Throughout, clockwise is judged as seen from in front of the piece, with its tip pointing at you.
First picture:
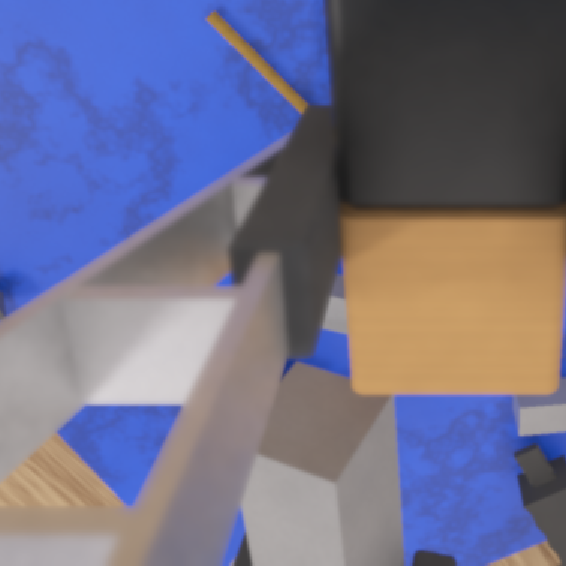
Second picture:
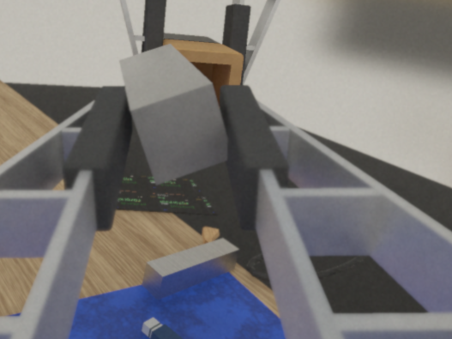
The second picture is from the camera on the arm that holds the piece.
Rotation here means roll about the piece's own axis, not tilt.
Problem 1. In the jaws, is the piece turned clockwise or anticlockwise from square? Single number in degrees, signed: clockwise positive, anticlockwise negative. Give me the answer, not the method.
16
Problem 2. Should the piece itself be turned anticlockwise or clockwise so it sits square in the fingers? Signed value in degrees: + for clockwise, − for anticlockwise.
-16
